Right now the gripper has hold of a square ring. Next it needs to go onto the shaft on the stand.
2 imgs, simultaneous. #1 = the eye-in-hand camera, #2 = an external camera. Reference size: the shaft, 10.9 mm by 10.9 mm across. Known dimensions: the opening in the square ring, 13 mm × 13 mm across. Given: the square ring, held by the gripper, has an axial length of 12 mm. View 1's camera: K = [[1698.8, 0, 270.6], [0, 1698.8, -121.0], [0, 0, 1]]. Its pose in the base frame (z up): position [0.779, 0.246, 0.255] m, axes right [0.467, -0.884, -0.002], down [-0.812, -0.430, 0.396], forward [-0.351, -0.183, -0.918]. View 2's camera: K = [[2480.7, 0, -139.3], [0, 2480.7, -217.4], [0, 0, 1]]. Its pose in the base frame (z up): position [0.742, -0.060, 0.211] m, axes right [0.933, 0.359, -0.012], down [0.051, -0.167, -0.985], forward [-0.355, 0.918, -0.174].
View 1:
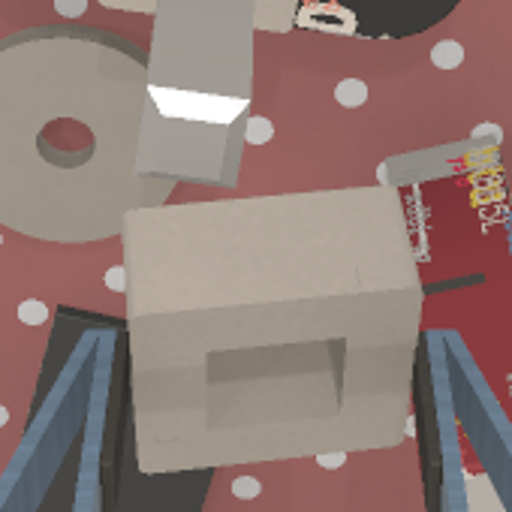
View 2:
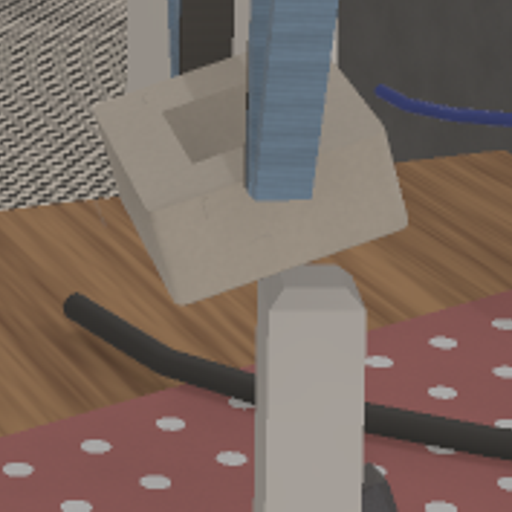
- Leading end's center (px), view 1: [258, 279]
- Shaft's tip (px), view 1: [190, 148]
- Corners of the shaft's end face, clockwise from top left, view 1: [162, 115], [229, 124], [219, 180], [153, 171]
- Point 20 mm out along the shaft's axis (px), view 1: [181, 265]
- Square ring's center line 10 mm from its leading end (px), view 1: [272, 366]
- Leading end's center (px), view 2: [258, 210]
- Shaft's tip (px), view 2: [311, 276]
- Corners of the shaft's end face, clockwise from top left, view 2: [277, 265], [337, 265], [346, 287], [284, 287]
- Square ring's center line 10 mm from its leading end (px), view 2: [237, 133]
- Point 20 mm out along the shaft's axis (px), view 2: [314, 107]
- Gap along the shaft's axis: 10.8 mm
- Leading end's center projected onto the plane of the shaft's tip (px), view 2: [257, 303]
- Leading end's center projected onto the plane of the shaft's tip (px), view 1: [259, 216]
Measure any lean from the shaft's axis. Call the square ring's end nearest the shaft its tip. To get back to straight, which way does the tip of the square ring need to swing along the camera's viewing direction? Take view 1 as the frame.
Away from the camera
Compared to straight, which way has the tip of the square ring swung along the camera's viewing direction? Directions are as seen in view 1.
Toward the camera
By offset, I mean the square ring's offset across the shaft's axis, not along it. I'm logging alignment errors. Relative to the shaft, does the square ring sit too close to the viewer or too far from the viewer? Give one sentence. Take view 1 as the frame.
It sits too far from the viewer.
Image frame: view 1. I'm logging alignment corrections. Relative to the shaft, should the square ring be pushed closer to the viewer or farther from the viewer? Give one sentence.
It should be pushed closer to the viewer.
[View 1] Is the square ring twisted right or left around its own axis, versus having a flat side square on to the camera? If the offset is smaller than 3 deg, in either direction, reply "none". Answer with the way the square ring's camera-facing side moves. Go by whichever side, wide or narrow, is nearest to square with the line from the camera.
Right
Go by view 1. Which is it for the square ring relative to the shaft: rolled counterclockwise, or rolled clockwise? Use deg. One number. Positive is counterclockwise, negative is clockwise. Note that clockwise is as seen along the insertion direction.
9
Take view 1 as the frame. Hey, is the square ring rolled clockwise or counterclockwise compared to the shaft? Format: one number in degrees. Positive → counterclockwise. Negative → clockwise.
9
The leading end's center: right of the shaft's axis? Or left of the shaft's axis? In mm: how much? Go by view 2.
Left, 5.9 mm
